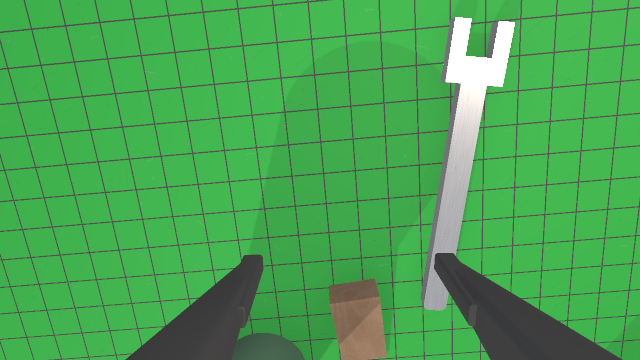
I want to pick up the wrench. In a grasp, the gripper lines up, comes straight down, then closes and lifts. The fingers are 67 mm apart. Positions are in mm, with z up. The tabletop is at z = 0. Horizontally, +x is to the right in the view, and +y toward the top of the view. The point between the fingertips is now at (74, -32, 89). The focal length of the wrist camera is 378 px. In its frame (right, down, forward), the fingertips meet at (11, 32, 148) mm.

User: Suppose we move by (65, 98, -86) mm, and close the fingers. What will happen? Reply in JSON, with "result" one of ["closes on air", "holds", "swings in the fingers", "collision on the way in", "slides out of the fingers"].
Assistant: {"result": "holds"}

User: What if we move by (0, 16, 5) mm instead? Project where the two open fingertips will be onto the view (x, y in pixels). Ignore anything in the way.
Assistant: (259, 228) and (441, 226)

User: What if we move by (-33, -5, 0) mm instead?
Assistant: (179, 273) and (349, 271)

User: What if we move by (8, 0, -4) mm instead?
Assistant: (284, 258) and (451, 257)

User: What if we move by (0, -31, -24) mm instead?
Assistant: (273, 298) and (414, 297)

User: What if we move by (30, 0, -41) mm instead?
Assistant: (335, 225) and (470, 224)

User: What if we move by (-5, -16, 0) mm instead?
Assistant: (253, 300) and (419, 298)
